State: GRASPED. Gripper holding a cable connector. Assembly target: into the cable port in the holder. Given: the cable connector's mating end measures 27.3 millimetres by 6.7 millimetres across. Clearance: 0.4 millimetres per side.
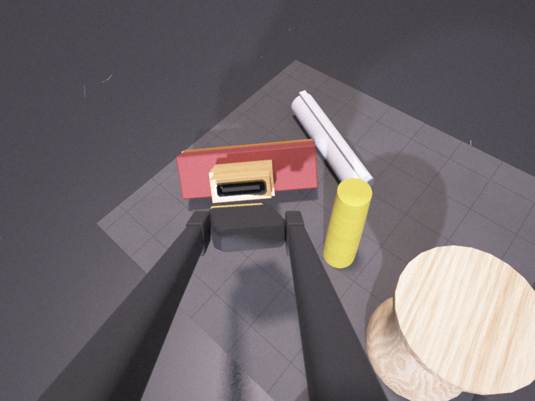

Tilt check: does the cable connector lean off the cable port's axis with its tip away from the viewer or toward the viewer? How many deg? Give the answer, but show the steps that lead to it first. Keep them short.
Tip at (237, 210)
30 mm back along its center line: (248, 229)
If it were straight, that would be at (231, 231)
The difference has a component of 5.7 px toward the viewer
At about 2.17 px/mm, that's 5.7 / 2.17 = 2.6 mm
Its tail end leans asin(2.6 / 30) = 5° that way, so its tip points away from the viewer
So: 5° away

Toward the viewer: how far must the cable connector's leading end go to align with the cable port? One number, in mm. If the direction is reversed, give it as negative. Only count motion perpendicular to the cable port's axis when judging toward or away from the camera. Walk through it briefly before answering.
Tip at (237, 210), cable port at (240, 189)
Gap along the axis ≈ 26.9 mm
Pushed straight in, it lands at (240, 196)
Its miss has a component of 7.3 px away from the viewer
Scale that way ≈ 1.66 px/mm
Offset = 7.3 / 1.66 = 4.4 mm
So: 4.4

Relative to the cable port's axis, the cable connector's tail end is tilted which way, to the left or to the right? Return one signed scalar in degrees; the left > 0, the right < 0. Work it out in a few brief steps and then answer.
Tip at (237, 210)
30 mm back along its center line: (248, 229)
If it were straight, that would be at (231, 231)
The difference has a component of 15.5 px to the right
At about 2.32 px/mm, that's 15.5 / 2.32 = 6.7 mm
Its tail end leans asin(6.7 / 30) = 13° that way, so its tip points to the left
So: -13

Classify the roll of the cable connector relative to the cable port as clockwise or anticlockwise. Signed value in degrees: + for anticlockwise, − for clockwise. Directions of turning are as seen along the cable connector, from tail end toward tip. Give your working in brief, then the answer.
Across its tip, its midline runs from (210, 212) to (263, 208)
Matched to the cable port, that would run from (210, 214) to (263, 206)
So it's rolled about 5° clockwise
So: -5

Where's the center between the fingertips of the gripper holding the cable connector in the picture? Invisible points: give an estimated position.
(247, 226)

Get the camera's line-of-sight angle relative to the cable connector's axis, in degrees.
18

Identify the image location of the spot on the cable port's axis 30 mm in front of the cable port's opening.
(236, 203)

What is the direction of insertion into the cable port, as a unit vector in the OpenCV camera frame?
[0.00, -0.28, 0.96]

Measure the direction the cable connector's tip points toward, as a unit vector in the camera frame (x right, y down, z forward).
[-0.24, -0.25, 0.94]
